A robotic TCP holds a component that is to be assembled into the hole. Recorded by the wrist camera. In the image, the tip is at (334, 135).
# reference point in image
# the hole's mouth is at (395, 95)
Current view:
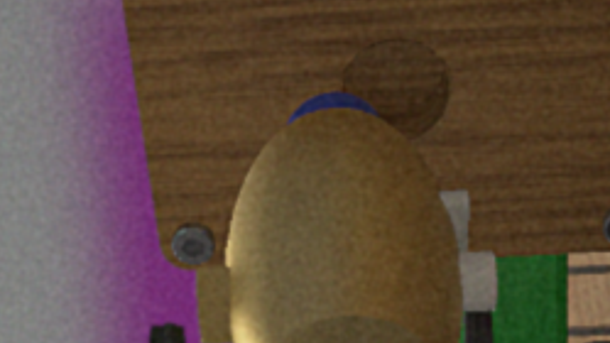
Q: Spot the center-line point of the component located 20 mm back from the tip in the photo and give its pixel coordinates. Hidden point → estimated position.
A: (339, 217)

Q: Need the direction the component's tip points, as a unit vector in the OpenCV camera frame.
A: [-0.03, -0.71, 0.71]

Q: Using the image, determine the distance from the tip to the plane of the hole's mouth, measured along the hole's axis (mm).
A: 10.8

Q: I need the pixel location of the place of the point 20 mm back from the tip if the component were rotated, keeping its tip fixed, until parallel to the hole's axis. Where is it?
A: (337, 211)

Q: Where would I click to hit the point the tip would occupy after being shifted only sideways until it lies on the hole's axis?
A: (400, 131)

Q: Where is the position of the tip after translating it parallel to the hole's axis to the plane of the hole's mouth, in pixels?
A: (333, 99)

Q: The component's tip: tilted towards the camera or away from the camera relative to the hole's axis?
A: towards

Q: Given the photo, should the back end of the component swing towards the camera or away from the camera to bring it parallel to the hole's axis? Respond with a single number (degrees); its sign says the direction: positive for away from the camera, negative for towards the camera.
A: -2.4

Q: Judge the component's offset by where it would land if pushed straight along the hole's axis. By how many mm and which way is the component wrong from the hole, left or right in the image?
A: 9.0 mm left
